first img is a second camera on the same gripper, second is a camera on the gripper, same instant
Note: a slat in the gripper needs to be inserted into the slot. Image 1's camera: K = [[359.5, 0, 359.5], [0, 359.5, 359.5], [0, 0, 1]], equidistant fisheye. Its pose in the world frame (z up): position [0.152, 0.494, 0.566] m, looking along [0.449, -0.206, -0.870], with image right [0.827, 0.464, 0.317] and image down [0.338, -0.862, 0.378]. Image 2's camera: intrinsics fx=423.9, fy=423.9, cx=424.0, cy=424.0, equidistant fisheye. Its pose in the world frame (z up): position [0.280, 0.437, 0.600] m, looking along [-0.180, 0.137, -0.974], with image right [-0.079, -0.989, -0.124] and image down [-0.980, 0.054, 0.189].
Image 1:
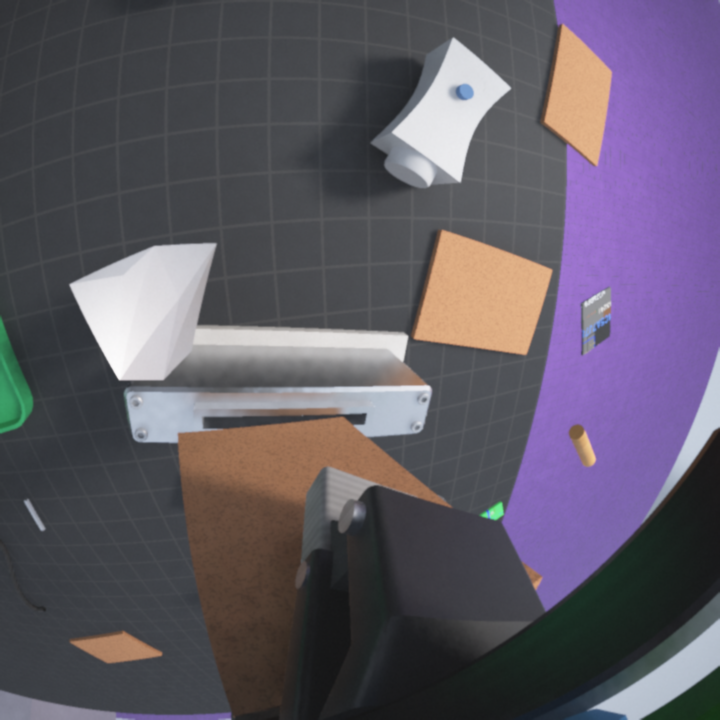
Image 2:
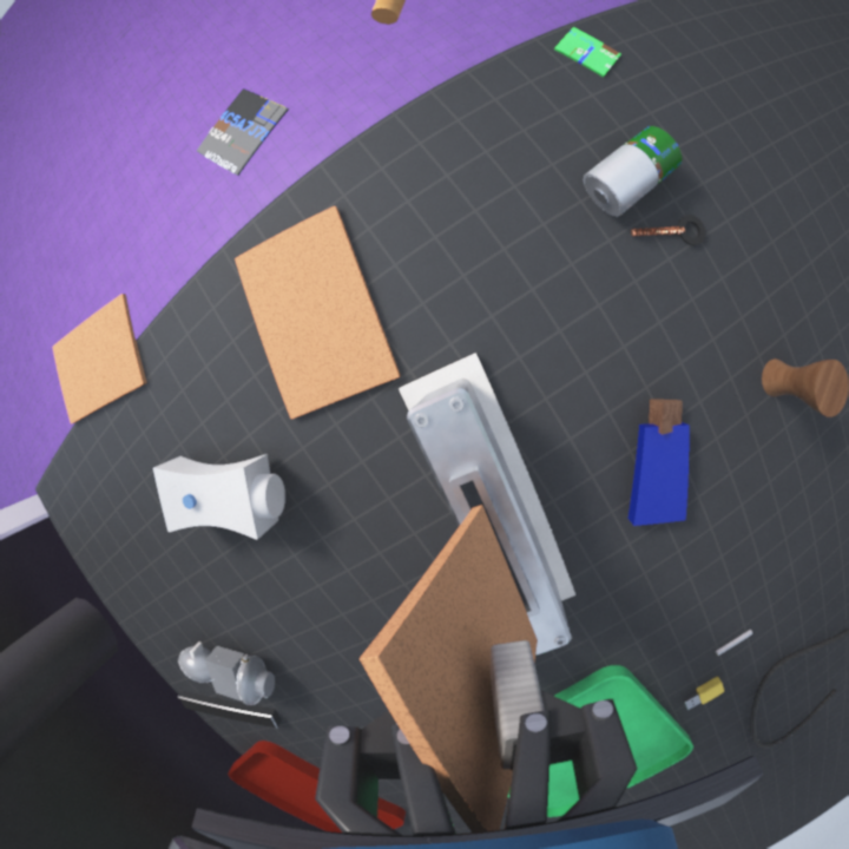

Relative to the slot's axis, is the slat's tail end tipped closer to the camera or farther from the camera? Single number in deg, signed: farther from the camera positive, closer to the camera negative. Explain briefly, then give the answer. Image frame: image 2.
Tip at [507, 578]
50 mm back along its center line: [483, 650]
If it were straight, that would be at [514, 663]
The difference has a component of 12.5 px closer to the camera
At about 2.39 px/mm, that's 12.5 / 2.39 = 5.2 mm
Its tail end leans asin(5.2 / 50) = 6° that way, so its tip points farther from the camera
=> -6
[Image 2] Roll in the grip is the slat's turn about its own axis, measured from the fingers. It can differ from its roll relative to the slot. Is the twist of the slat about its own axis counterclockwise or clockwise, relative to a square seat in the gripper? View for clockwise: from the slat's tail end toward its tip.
counterclockwise
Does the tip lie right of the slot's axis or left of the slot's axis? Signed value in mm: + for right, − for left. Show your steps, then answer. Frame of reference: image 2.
Tip at [507, 578], slot at [498, 553]
Gap along the axis ≈ 5.6 mm
Pushed straight in, it lands at [506, 571]
Its miss has a component of 6.6 px right
Scale that way ≈ 2.47 px/mm
Offset = 6.6 / 2.47 = 2.7 mm
=> 2.7
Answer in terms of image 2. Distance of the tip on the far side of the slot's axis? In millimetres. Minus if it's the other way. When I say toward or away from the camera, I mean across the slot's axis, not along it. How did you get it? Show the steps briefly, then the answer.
Image 2: tip at [507, 578], slot at [498, 553]
Image 1: tip at [264, 430], slot at [286, 421]
Let g be the gap along the axis, d the offset away from image 2's camera, and s the offset to the right in image 2
s ≈ 2.7 mm
In image 2 it looks 10.4 mm out along the axis: 0.48 g + 0.88 d - 0.01 s = 10.4
In image 1 it looks 0.9 mm out along the axis: 0.54 g - 0.45 d + 0.71 s = 0.9
Solving: g = 5.5 mm, d = 8.9 mm
=> 8.9
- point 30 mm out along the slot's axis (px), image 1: [301, 470]
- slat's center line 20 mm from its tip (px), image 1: [279, 455]
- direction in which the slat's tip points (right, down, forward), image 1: [-0.47, -0.24, 0.85]
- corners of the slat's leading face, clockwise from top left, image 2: [472, 508], [482, 504], [537, 639], [528, 642]
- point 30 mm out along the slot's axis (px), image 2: [501, 594]
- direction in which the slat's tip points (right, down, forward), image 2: [0.31, -0.10, 0.94]
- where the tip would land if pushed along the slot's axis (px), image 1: [263, 422]
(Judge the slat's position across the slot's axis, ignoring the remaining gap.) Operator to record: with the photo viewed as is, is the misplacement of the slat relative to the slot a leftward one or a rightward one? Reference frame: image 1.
Leftward
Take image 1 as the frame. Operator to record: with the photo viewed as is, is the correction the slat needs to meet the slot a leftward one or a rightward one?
Rightward
